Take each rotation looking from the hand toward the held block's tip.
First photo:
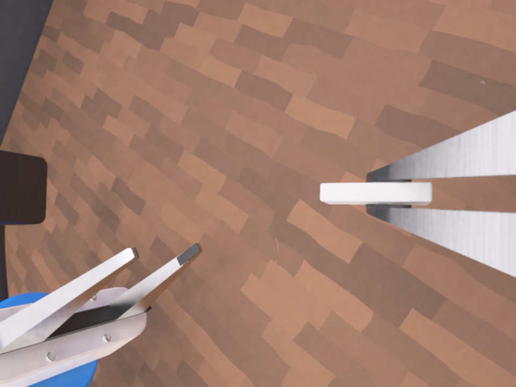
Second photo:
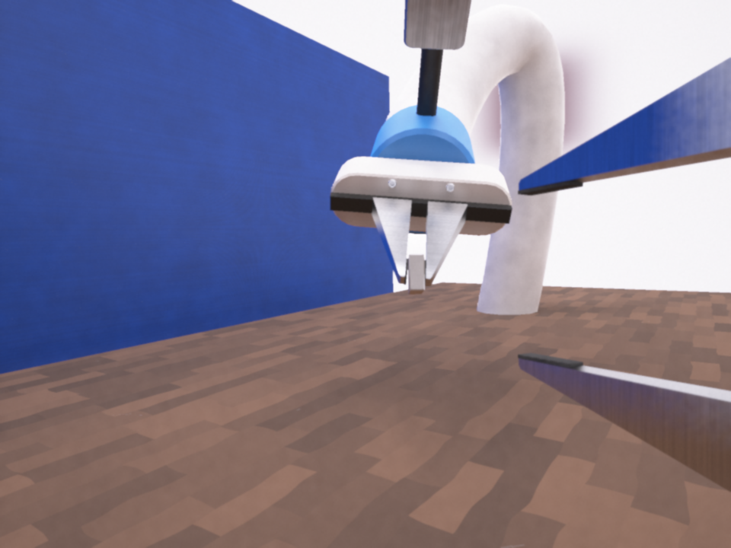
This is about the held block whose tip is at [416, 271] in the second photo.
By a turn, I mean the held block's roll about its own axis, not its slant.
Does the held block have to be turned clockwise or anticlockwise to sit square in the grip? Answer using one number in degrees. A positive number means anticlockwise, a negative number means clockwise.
5.9
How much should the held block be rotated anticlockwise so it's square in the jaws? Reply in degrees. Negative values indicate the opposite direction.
5.9
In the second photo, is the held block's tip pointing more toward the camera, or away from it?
toward
